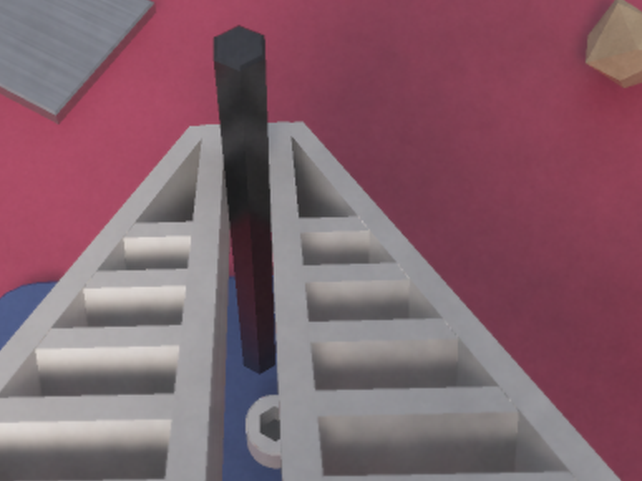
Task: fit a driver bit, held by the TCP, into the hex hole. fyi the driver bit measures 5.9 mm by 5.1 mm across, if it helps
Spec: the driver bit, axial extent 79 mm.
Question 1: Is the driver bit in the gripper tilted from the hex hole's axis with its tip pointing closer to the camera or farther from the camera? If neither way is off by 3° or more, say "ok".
ok
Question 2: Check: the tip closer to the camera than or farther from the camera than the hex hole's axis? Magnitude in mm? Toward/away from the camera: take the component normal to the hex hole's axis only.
farther, 0.2 mm
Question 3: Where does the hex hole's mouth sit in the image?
(275, 423)
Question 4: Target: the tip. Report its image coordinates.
(259, 357)
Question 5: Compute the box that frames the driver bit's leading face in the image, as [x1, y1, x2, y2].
[243, 340, 275, 374]
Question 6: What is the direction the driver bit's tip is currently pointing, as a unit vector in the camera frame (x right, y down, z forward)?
[0.06, 0.63, 0.77]
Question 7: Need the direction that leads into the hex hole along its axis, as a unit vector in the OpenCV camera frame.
[0.06, 0.64, 0.77]
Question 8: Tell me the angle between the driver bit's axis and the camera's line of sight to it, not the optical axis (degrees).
22°
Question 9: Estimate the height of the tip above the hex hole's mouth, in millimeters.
31.0 mm
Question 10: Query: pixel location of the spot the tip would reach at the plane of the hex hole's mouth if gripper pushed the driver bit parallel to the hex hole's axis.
(263, 423)
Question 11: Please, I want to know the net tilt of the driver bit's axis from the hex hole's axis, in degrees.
0°
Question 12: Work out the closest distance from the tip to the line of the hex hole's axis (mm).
2.1 mm
